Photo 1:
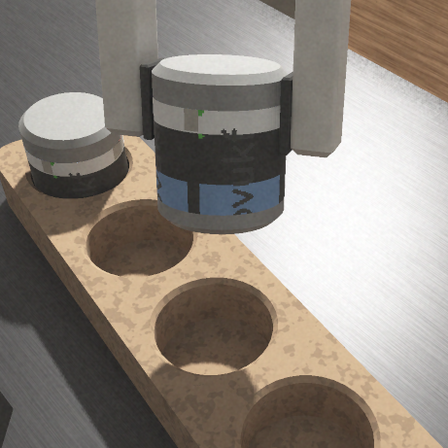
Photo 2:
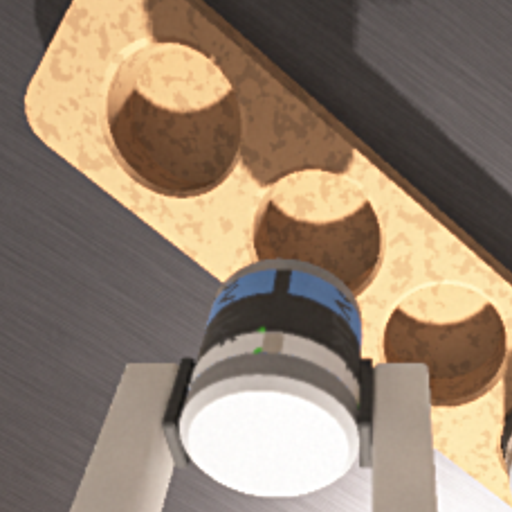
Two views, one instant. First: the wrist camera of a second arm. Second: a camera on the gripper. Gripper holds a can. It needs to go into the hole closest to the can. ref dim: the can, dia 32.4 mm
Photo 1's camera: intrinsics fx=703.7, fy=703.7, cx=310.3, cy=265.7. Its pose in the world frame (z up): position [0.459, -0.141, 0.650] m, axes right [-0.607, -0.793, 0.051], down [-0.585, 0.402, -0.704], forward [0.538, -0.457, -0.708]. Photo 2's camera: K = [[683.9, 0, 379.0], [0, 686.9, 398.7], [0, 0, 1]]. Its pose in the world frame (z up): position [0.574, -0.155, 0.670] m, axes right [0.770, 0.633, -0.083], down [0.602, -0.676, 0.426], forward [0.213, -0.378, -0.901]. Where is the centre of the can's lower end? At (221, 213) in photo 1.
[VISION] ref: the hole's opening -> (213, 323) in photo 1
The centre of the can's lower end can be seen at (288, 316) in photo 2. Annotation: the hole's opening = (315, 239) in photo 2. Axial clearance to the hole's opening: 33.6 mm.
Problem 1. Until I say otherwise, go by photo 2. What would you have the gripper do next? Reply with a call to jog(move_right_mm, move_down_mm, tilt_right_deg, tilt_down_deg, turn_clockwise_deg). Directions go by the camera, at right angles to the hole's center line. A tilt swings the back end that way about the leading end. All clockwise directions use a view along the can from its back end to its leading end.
jog(0.6, -9.5, -5, -20, 0)
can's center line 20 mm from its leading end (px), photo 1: (221, 138)
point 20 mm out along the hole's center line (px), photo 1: (210, 274)
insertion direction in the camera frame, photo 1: [-0.05, 0.70, 0.71]
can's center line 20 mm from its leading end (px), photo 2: (279, 379)
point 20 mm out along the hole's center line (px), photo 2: (300, 258)
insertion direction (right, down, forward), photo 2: [0.08, -0.43, 0.90]
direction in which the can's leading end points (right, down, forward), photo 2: [0.00, -0.71, 0.71]
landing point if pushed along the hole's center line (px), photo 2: (314, 275)
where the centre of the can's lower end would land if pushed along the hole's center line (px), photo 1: (226, 300)

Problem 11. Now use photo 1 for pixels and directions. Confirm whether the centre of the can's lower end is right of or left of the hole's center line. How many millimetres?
3.9 mm right

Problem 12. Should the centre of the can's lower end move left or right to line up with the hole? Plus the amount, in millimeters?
3.9 mm left
